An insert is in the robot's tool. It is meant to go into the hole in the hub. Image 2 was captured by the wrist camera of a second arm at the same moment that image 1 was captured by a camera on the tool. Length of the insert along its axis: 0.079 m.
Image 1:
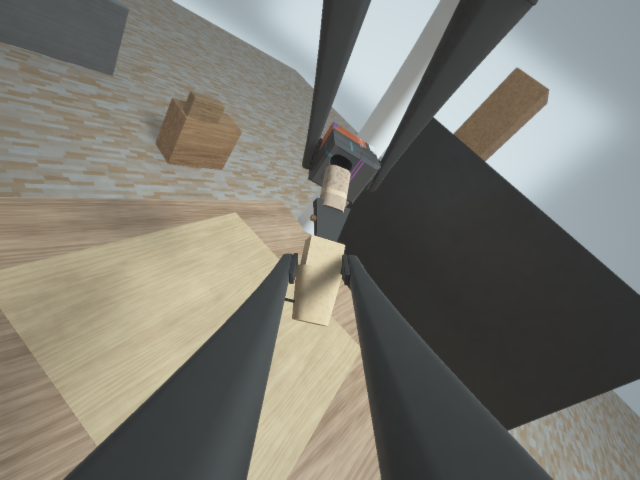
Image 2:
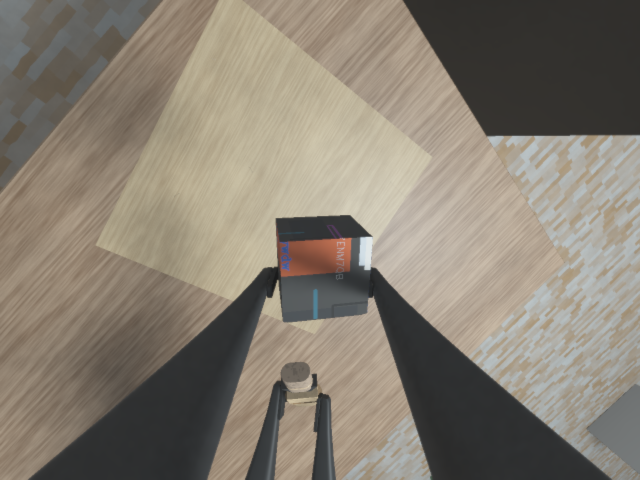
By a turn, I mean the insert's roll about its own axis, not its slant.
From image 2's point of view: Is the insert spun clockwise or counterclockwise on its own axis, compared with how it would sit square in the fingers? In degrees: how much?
Counterclockwise, 21 degrees
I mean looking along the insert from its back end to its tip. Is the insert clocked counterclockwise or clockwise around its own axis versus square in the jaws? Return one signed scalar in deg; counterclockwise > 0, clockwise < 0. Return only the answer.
-21
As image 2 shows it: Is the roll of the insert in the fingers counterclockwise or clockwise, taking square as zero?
Counterclockwise
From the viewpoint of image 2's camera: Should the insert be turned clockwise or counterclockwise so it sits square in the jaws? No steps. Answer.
Clockwise
